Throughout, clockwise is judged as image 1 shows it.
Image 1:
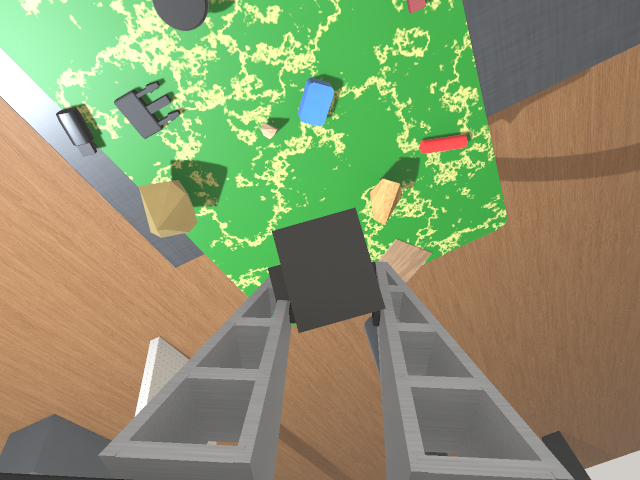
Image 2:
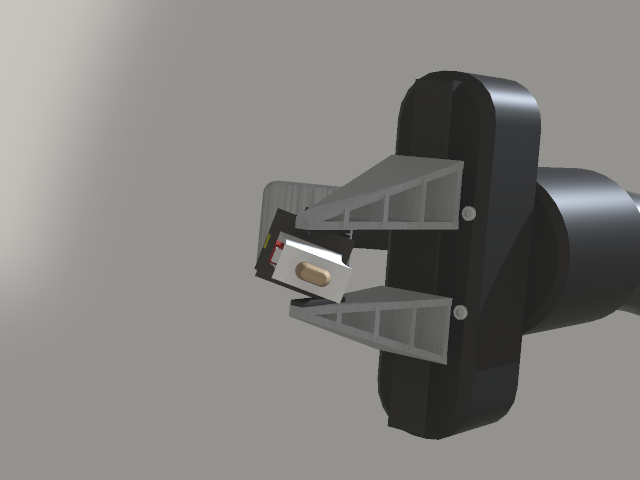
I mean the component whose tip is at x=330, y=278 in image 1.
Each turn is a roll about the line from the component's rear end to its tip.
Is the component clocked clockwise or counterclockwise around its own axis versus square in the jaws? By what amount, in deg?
17° counterclockwise
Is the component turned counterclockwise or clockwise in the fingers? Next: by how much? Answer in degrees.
17° counterclockwise
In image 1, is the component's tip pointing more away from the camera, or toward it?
away
